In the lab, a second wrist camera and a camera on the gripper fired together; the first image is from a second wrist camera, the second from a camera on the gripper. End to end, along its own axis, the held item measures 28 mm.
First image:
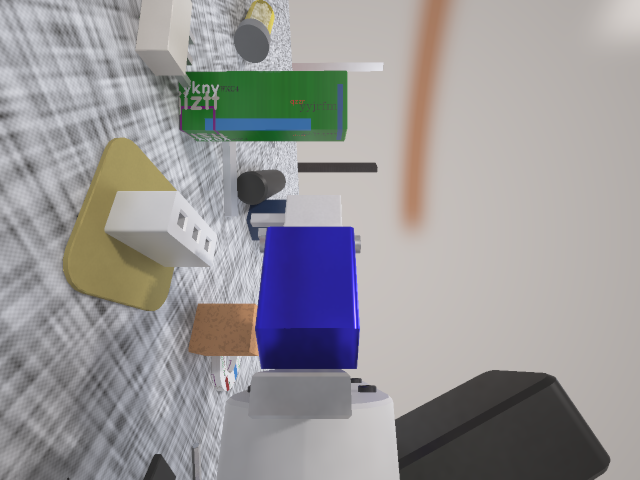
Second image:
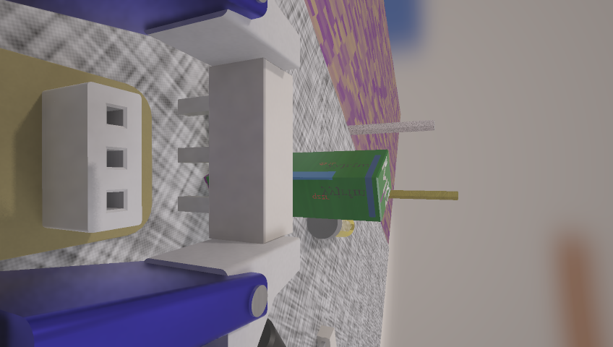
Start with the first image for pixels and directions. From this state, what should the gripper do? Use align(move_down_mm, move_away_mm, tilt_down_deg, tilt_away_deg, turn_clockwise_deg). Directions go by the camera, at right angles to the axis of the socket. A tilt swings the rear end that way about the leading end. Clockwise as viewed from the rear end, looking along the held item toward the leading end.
align(0.0, 0.1, 0, 0, 0)
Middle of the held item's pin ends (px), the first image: (259, 233)
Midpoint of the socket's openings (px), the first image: (196, 233)
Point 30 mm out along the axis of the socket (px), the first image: (271, 233)
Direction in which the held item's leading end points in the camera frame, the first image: [-1.00, 0.00, 0.00]
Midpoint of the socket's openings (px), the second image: (116, 158)
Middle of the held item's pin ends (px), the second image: (183, 155)
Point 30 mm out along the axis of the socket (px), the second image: (198, 155)
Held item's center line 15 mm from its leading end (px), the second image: (232, 154)
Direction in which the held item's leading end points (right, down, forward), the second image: [-0.92, 0.00, 0.40]
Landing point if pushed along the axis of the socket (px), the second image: (116, 158)
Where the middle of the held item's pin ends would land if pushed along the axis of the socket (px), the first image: (196, 233)
